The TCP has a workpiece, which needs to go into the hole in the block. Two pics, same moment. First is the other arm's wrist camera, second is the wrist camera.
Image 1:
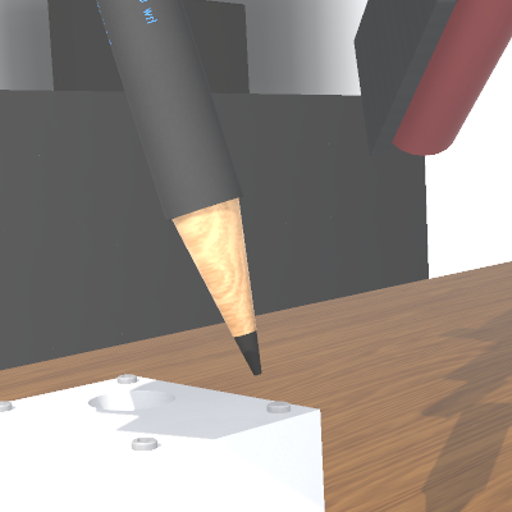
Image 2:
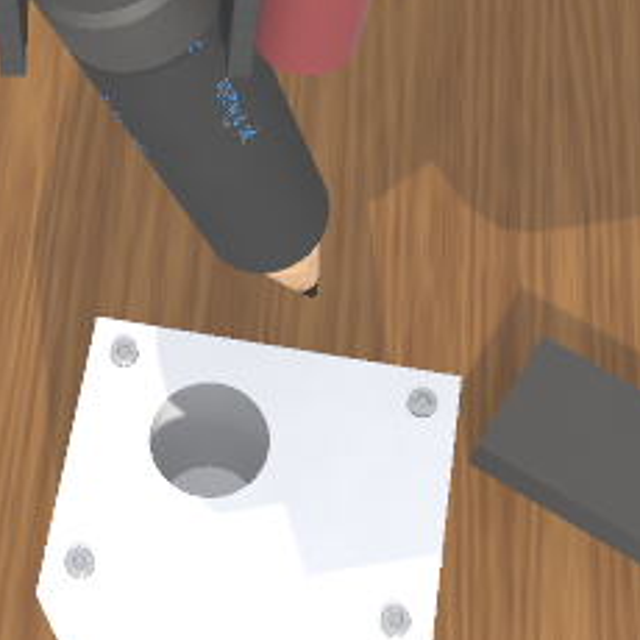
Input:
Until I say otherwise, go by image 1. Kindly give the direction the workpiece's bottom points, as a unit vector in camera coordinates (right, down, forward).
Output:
[0.31, 0.95, 0.02]

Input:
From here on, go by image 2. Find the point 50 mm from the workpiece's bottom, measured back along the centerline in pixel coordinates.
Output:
(246, 179)

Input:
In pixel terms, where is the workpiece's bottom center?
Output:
(311, 292)

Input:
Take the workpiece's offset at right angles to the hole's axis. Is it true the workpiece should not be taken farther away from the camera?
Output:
Yes

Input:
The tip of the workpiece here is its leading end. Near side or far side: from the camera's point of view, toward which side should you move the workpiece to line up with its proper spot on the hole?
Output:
Near side

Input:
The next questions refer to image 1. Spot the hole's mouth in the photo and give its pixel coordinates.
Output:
(131, 400)

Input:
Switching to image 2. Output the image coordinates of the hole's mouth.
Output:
(209, 439)

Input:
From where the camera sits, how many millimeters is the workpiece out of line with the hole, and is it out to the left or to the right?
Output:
13.6 mm, to the right

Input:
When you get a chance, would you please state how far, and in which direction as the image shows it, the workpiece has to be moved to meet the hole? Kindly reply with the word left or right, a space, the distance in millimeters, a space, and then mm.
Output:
left 13.6 mm

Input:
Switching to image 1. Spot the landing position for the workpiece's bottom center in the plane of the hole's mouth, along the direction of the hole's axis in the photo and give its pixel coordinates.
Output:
(258, 385)

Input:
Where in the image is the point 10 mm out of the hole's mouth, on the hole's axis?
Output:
(128, 353)

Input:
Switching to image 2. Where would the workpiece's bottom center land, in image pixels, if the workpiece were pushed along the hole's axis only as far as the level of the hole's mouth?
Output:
(310, 298)

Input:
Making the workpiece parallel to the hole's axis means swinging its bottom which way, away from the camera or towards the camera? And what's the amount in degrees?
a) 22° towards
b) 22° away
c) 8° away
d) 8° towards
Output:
d

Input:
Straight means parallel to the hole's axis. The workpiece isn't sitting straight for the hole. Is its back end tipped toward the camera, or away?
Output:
Toward

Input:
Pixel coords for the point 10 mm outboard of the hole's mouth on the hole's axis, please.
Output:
(209, 418)

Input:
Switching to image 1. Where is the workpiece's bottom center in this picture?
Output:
(257, 374)

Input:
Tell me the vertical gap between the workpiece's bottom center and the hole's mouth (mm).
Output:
2.4 mm

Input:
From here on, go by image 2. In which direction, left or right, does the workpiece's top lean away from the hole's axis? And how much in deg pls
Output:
Left, 13°

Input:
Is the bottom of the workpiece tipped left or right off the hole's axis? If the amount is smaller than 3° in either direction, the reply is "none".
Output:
Right

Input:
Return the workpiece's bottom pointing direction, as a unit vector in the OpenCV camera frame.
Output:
[0.28, 0.30, 0.91]

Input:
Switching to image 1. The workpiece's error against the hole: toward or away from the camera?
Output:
Away

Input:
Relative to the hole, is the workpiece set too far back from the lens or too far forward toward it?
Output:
Too far back from the lens, 8.7 mm.
